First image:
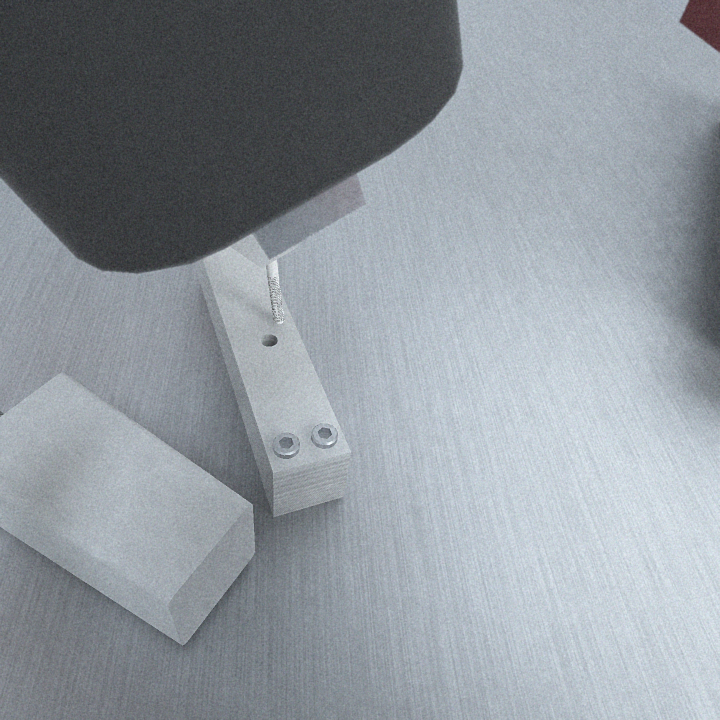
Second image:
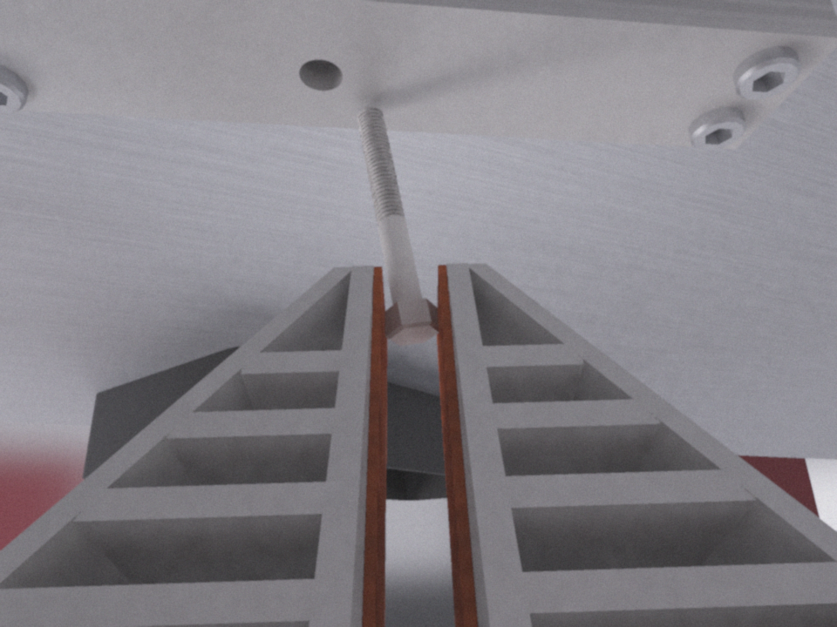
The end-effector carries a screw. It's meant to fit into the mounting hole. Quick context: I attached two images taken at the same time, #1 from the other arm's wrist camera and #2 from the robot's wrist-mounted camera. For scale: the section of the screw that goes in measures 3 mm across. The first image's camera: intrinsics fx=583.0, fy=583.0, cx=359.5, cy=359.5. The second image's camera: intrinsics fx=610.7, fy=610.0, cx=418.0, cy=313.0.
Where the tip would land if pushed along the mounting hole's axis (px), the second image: [369, 105]
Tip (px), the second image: [369, 114]
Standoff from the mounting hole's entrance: 1.3 mm
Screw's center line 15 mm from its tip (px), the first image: [272, 272]
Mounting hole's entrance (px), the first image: [269, 340]

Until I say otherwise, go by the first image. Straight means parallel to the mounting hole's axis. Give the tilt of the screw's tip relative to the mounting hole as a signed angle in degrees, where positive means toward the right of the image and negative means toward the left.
+6°

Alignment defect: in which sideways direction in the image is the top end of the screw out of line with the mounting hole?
Left
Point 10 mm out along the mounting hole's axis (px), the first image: [268, 312]
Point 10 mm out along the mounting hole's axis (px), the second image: [317, 156]

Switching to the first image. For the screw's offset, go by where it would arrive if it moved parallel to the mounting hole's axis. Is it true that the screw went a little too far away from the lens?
Yes
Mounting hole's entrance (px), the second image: [321, 75]

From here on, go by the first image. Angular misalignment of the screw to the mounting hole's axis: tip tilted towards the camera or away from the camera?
Towards
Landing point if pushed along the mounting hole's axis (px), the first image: [279, 324]
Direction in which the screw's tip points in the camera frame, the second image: [-0.19, -0.90, 0.40]
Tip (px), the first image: [279, 320]

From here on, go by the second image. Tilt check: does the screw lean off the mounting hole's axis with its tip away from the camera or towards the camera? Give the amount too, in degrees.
Away, 4°

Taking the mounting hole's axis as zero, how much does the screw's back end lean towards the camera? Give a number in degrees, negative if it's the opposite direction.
4
